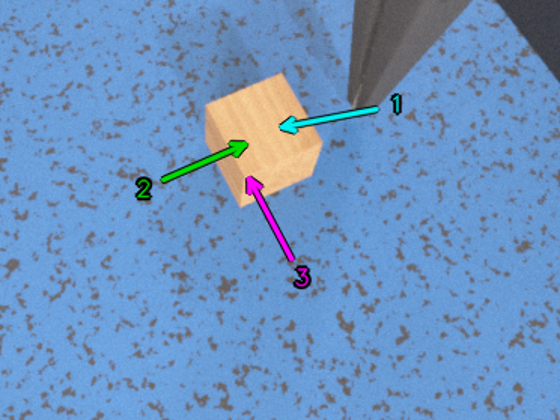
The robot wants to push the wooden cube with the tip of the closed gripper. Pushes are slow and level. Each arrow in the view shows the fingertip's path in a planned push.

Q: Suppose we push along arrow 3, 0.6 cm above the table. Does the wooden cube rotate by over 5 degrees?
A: Yes.
